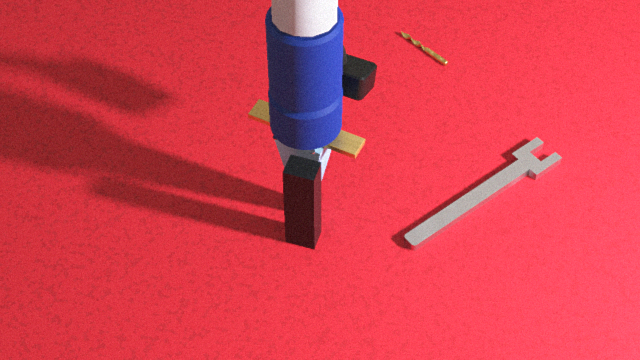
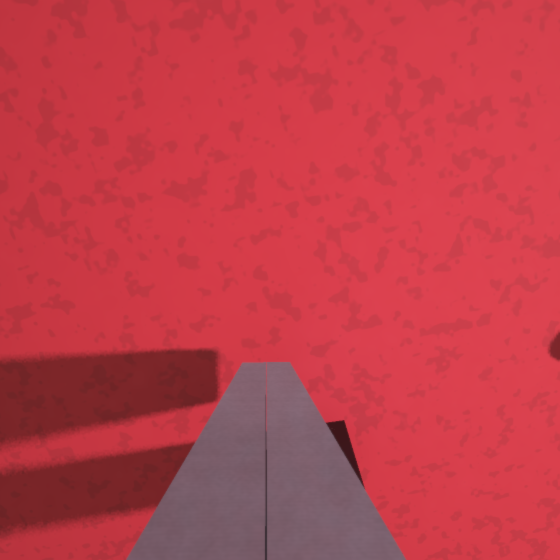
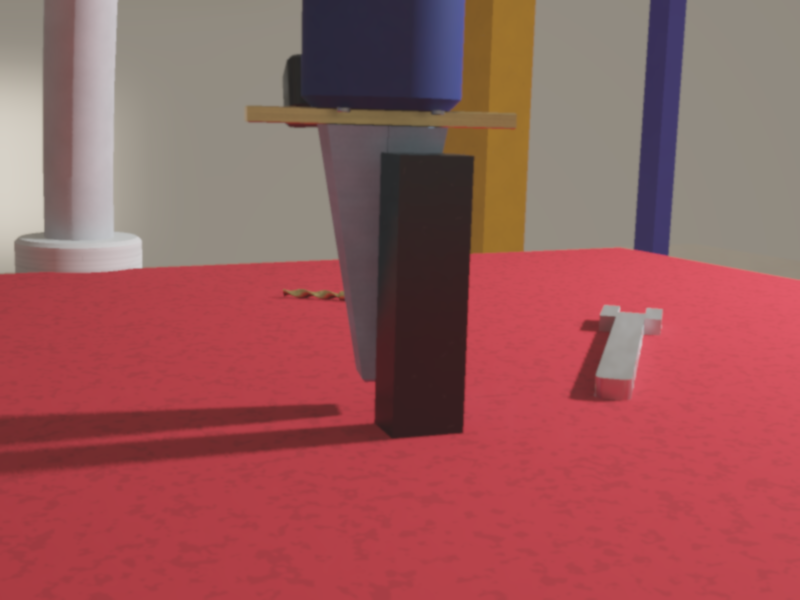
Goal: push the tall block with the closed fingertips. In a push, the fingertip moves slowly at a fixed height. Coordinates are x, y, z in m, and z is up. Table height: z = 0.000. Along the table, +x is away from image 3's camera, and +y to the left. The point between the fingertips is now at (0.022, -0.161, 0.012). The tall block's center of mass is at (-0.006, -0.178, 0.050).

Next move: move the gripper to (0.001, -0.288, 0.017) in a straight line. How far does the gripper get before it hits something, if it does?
About 0.004 m
